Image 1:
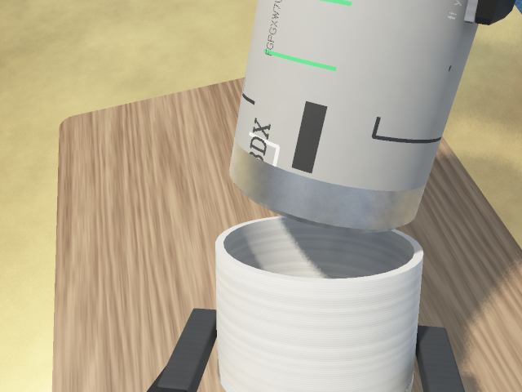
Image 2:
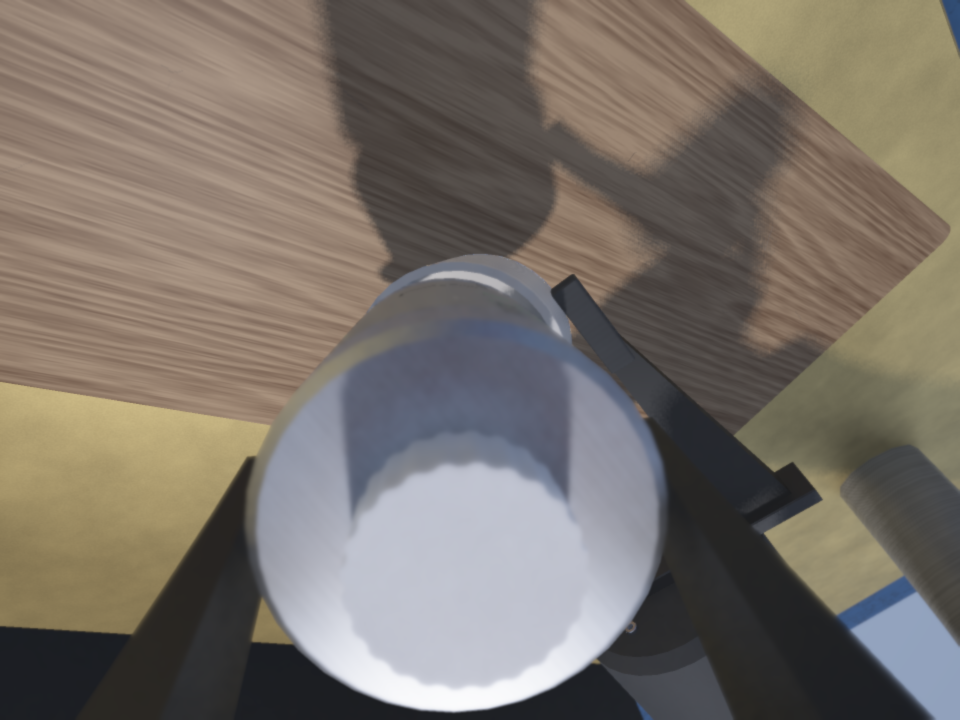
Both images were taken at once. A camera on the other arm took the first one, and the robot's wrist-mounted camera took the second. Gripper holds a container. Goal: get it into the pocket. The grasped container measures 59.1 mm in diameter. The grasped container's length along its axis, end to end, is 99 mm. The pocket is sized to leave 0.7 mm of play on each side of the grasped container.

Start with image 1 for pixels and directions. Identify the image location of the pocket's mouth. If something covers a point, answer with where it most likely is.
(317, 241)
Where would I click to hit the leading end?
(320, 191)
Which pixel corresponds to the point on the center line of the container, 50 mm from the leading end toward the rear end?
(360, 27)
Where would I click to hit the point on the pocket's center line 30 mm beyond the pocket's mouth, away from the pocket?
(320, 149)
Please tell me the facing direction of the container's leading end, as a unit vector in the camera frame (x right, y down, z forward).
[-0.19, 0.92, 0.34]
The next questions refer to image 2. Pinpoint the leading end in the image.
(448, 386)
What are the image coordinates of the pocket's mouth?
(458, 373)
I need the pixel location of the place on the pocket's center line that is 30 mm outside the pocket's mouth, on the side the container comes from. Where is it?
(435, 401)
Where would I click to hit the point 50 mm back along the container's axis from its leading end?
(454, 446)
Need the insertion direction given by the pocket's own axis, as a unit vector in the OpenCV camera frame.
[0.16, -0.22, 0.96]
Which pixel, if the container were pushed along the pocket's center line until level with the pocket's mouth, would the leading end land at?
(460, 372)
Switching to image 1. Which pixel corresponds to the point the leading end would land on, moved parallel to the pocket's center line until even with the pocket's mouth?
(319, 241)
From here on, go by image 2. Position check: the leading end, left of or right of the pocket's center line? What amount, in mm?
right, 1 mm
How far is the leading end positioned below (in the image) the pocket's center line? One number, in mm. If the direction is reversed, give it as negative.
0
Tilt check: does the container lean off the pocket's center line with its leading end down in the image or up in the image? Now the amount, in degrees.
down, 2 degrees
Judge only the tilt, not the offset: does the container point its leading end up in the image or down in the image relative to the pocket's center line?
down
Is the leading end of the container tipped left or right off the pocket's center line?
left
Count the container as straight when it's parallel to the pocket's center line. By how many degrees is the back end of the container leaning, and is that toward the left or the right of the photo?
13°, toward the right.
